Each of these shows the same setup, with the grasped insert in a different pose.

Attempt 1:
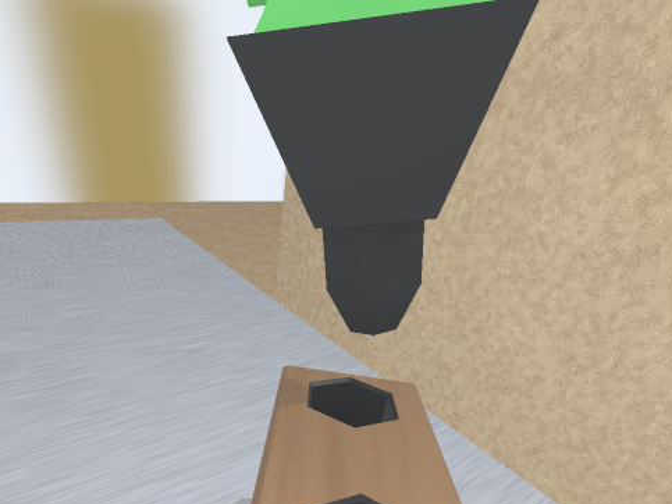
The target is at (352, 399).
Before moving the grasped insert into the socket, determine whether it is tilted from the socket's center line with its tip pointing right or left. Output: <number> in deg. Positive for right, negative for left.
13

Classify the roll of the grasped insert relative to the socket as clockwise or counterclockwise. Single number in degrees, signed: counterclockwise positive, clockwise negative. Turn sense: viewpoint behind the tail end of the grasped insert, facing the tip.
-3

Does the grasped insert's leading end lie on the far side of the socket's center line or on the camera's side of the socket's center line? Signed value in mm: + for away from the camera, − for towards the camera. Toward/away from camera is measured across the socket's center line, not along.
-6.6

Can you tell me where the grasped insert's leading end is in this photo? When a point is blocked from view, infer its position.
(372, 325)

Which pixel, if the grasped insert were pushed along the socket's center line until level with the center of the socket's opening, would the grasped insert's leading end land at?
(353, 412)

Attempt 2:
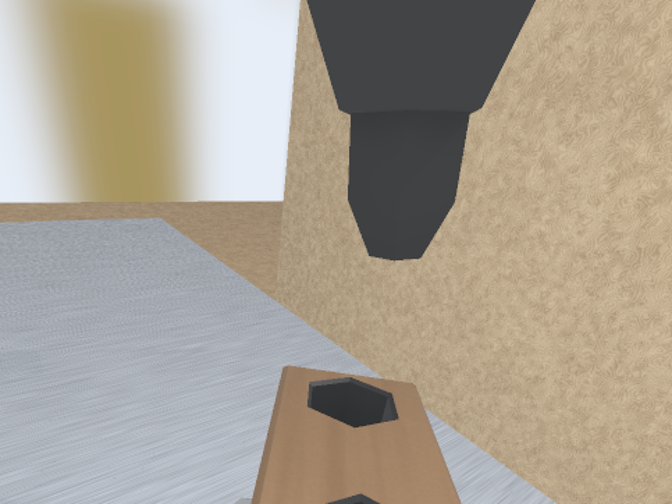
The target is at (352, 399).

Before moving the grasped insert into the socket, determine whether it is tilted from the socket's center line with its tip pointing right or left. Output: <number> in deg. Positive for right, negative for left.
8

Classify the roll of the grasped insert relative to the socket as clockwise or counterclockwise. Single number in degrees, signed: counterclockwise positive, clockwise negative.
-10

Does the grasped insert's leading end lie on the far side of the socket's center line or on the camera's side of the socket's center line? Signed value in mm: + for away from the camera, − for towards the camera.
-7.3

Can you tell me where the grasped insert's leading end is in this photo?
(395, 254)

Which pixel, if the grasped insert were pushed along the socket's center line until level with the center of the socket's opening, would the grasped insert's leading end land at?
(357, 415)

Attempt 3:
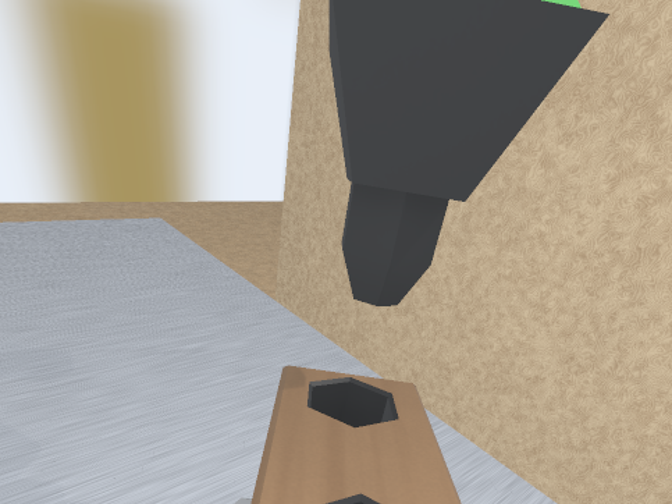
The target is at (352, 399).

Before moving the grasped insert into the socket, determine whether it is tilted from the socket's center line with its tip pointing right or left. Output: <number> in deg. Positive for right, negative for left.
0

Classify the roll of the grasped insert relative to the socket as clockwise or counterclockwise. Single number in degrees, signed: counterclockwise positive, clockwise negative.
0

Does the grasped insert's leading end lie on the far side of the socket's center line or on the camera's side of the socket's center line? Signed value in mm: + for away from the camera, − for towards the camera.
0.0

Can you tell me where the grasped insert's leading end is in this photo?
(374, 298)

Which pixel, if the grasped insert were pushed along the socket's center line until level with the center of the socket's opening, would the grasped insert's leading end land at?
(352, 399)

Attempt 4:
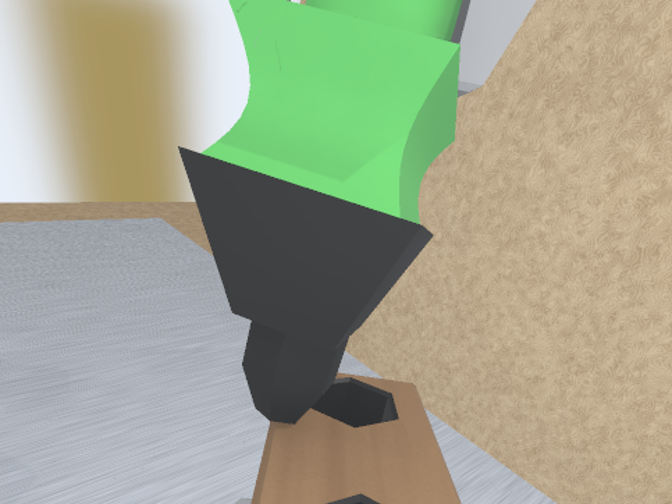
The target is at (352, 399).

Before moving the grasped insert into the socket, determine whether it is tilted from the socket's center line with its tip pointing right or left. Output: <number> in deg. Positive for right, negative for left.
-8

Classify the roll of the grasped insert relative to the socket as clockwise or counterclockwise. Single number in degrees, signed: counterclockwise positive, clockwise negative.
-17

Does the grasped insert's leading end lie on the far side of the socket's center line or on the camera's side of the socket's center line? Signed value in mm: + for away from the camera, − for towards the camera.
-14.4

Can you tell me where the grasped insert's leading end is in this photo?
(279, 411)

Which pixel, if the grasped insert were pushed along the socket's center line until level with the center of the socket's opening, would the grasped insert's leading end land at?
(278, 417)

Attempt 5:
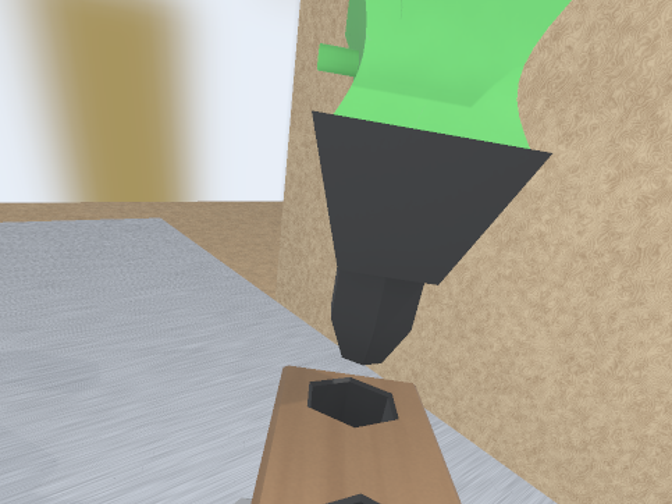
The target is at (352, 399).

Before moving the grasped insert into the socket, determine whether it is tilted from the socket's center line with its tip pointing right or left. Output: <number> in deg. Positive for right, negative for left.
0

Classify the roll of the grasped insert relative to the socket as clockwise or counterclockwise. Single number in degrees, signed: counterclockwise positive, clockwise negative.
0

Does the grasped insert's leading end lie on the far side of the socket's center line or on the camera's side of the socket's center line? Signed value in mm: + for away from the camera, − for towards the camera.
0.8

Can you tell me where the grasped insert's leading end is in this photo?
(361, 355)

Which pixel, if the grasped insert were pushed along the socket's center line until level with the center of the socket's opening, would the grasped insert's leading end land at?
(351, 398)

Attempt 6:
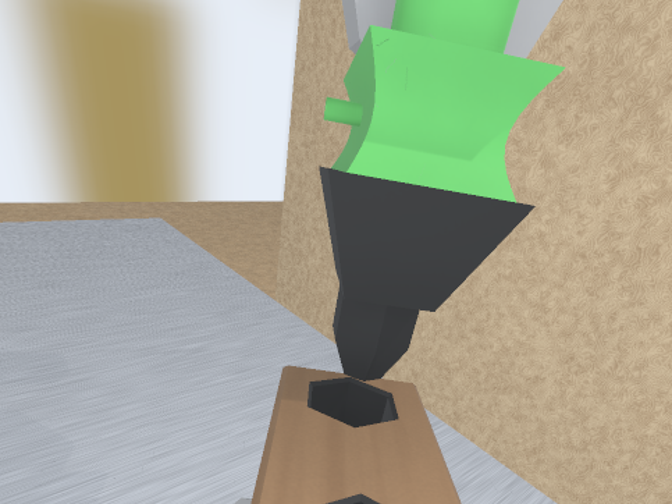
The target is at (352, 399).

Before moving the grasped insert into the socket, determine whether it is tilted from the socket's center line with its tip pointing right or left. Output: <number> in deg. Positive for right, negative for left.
0

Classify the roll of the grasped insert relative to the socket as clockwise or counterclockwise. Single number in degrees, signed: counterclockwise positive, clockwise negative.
3

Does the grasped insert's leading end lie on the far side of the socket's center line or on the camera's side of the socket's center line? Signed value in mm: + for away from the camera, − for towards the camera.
6.3

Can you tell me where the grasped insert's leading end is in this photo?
(361, 371)

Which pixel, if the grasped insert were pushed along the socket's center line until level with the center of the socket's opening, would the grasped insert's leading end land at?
(357, 389)

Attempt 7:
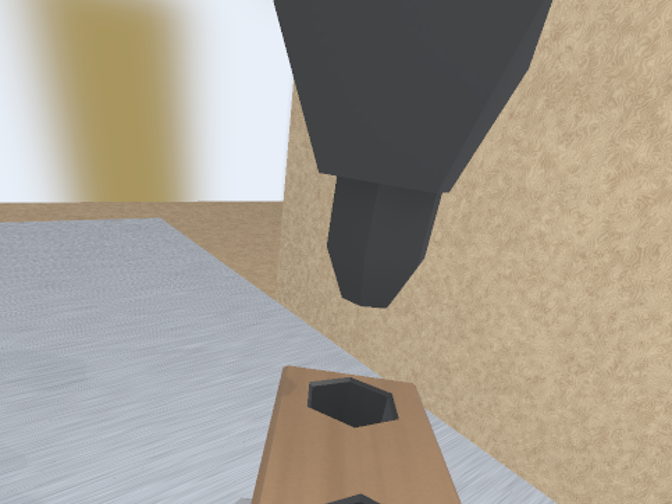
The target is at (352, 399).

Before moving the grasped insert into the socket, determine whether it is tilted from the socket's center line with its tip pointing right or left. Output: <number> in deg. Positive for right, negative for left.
0

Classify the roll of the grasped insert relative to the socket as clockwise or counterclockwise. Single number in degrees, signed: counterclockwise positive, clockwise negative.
-19

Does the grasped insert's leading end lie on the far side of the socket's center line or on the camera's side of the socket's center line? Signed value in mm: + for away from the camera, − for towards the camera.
-5.0

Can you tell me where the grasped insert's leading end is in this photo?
(367, 300)

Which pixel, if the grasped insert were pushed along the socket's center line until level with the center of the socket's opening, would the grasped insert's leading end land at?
(344, 407)
